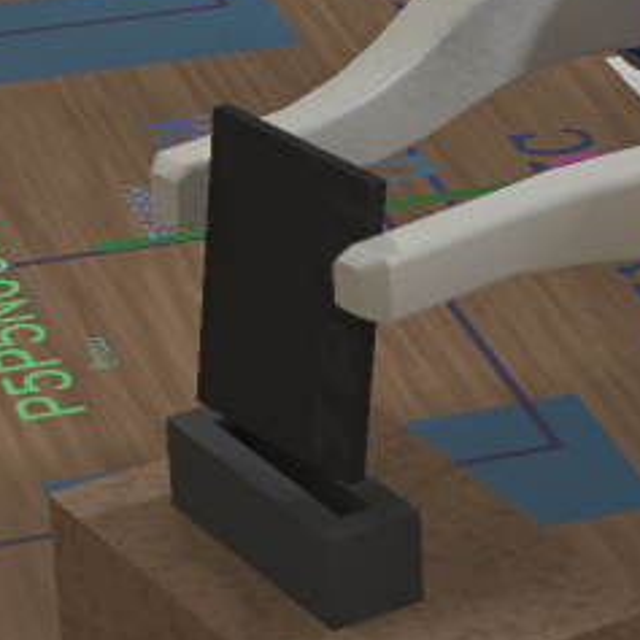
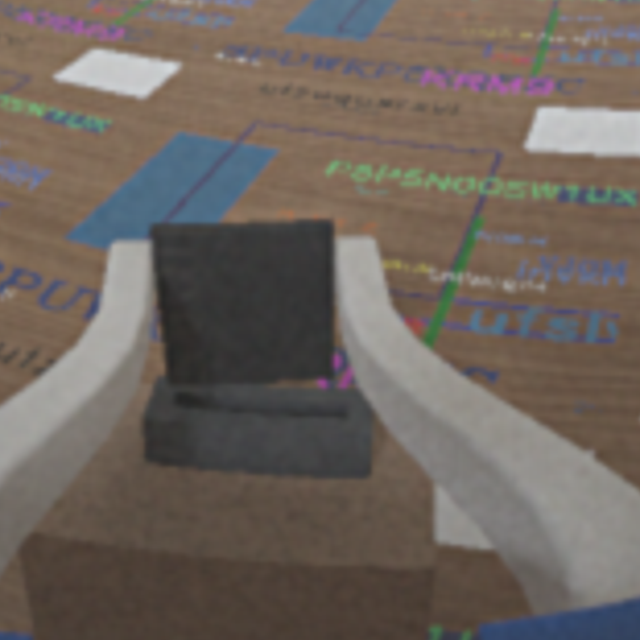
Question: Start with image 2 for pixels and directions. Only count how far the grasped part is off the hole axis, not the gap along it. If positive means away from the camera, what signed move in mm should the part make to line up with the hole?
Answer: -2.2 mm
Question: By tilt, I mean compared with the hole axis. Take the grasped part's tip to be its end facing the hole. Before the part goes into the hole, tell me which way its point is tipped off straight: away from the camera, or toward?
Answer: Away
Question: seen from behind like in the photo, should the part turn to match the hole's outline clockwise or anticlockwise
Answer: clockwise
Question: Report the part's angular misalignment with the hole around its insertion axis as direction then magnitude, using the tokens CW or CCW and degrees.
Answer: CCW 9
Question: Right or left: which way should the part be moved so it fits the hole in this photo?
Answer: right
